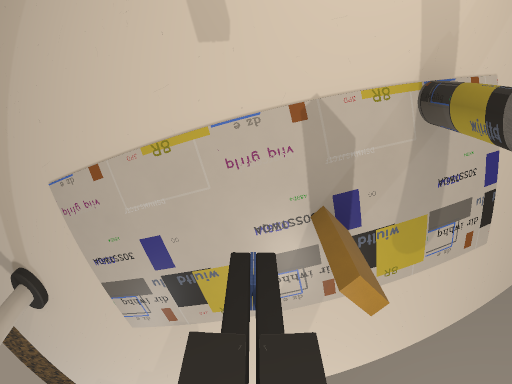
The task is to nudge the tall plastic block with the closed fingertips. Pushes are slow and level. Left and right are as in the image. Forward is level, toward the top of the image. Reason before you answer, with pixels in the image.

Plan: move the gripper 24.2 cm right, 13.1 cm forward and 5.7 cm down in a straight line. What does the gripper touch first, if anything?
Path of the gripper's tip: (253, 264) to (508, 86)
Height above the table: 14.7 cm to 8.9 cm
After 20.2 cm, a finger hits the can at (508, 113).
Answer: The can
